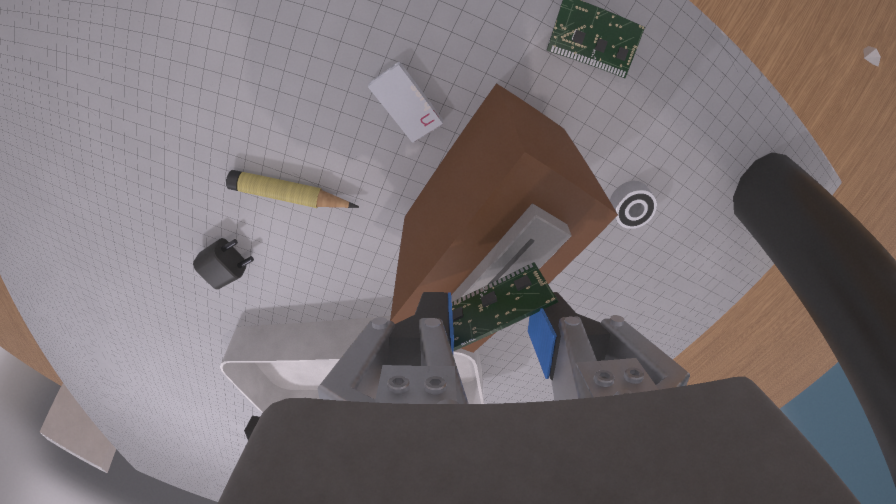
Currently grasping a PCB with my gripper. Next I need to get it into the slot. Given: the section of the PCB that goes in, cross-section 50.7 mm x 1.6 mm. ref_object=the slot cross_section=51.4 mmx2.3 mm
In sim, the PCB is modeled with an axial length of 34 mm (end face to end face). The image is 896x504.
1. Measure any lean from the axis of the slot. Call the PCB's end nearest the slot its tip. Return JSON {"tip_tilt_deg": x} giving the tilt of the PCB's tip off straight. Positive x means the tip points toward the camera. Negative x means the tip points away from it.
{"tip_tilt_deg": -20}
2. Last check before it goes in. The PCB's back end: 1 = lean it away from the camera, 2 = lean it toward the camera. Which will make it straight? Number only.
1
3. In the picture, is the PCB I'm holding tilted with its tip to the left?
Yes
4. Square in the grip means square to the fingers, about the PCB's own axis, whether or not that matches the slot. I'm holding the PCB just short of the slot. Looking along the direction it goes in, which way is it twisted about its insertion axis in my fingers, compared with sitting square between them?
Counterclockwise
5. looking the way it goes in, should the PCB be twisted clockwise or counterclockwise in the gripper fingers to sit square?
clockwise
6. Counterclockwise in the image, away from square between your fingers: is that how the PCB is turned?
Yes
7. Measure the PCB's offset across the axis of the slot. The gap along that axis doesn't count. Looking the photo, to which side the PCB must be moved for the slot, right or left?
Right
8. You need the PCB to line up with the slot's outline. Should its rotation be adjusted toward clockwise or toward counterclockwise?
It should be adjusted toward counterclockwise.
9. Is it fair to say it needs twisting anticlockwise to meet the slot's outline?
Yes
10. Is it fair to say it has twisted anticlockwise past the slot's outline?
No
